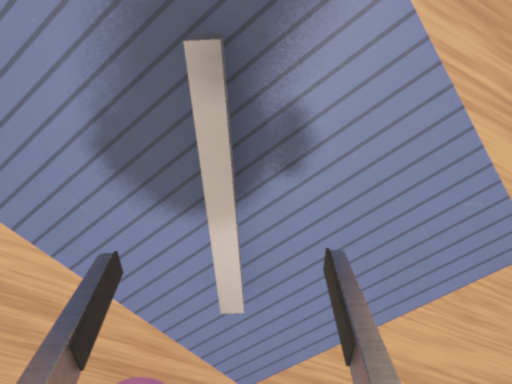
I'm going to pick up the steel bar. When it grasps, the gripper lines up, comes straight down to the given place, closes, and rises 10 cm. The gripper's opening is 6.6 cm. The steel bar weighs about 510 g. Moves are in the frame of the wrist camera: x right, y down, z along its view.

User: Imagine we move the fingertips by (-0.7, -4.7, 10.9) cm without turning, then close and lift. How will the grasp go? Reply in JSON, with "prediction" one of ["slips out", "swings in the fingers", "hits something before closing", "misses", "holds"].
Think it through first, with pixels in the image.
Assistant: Open fingertips: (173, 152) and (279, 151)
Their height above the table: 0.3 cm
Way in: clear.
The fingers overlap it by 1.5 cm from their tips.
Width at the pads: 1.7 cm
Once gripped, the pads press on it head-on.
Weight: about 510 g
Center of mass: (221, 199), 3.2 cm horizontally from the middle of where it's gripped
The pads can hold that.
Answer: {"prediction": "holds"}
